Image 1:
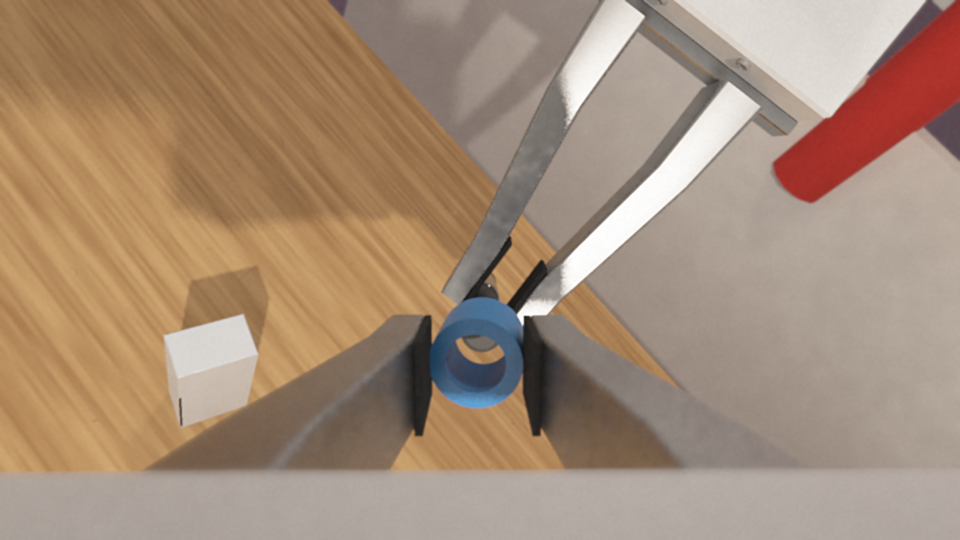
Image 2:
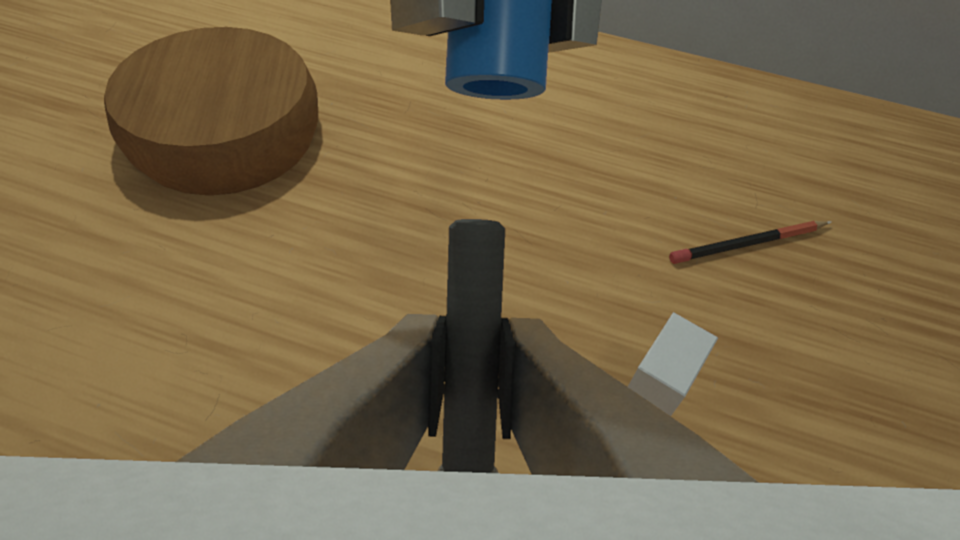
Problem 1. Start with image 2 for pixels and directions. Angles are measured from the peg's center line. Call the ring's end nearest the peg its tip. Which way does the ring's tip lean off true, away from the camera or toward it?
Toward
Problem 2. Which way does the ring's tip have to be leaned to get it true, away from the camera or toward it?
Away
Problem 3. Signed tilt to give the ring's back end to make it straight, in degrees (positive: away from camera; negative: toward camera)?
-8°
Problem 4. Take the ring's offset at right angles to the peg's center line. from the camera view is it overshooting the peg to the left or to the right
to the right
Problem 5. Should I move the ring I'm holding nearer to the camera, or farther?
I should move it farther.
